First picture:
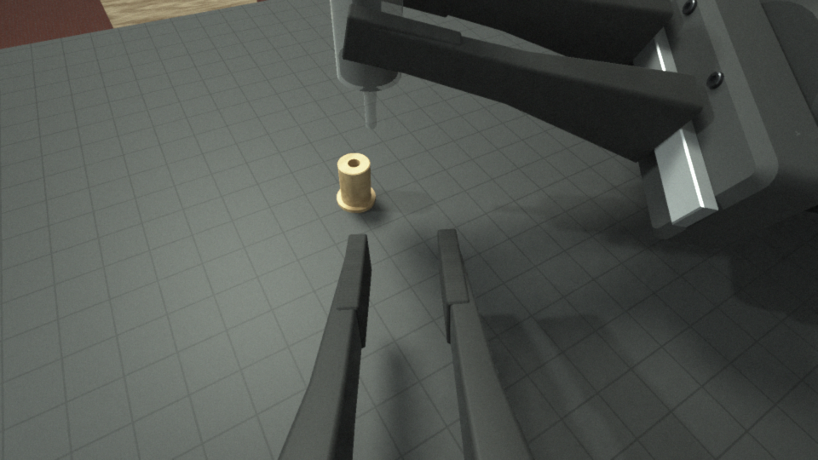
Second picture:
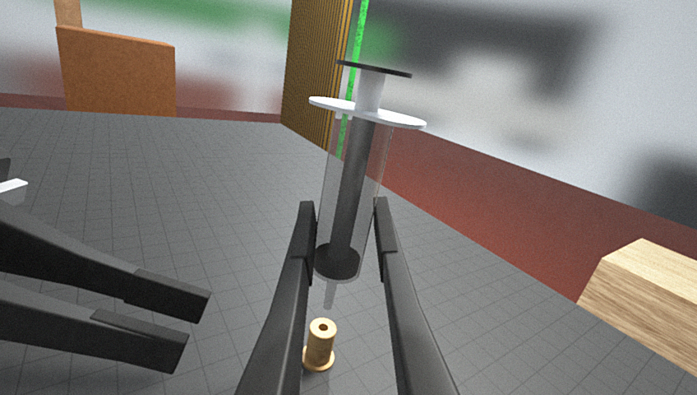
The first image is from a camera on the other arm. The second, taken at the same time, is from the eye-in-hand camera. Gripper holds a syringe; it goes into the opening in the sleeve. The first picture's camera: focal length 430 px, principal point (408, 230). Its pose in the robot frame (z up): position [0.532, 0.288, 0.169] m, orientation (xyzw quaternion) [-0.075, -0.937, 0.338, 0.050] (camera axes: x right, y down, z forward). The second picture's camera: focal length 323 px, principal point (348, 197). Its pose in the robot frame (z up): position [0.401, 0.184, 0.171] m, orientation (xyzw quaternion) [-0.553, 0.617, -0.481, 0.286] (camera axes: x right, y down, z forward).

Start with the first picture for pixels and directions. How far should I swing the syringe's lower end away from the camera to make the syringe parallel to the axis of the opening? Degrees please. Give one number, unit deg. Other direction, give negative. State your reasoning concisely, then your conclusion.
Lower end at (371, 125)
20 mm back along its center line: (369, 80)
If it were straight, that would be at (369, 80)
The difference has a component of 0.0 px nearer to the camera
At about 1.51 px/mm, that's 0.0 / 1.51 = 0.0 mm
Its top leans asin(0.0 / 20) = 0° that way
So: 0
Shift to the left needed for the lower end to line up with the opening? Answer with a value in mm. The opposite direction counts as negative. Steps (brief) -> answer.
Lower end at (371, 125), opening at (353, 163)
Gap along the axis ≈ 20.6 mm
Pushed straight in, it lands at (372, 165)
Its miss has a component of 18.2 px to the right
Scale that way ≈ 2.31 px/mm
Offset = 18.2 / 2.31 = 7.9 mm
So: 7.9
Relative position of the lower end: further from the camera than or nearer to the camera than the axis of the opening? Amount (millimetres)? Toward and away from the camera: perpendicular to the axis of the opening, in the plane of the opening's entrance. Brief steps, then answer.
The first picture: lower end at (371, 125), opening at (353, 163)
The second picture: lower end at (327, 307), opening at (323, 327)
Let g be the gap along the axis, d the offset away from the first picture's camera, and s the offset to the right in the first picture
s ≈ 7.9 mm
In the first picture it looks 14.2 mm out along the axis: 0.75 g + 0.66 d - 0.02 s = 14.2
In the second picture it looks 0.1 mm across the axis (right is positive): 0.97 d + 0.23 s = 0.1
Solving: g = 20.7 mm, d = -1.8 mm
So: 1.8 mm nearer
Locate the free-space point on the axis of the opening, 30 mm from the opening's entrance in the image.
(349, 103)
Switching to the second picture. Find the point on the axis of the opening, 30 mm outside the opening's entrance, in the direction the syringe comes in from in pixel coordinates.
(332, 280)
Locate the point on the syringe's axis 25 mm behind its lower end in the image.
(336, 263)
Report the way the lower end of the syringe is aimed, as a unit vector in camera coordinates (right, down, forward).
[-0.18, 0.91, 0.37]
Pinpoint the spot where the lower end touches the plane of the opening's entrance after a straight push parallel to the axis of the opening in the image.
(321, 339)
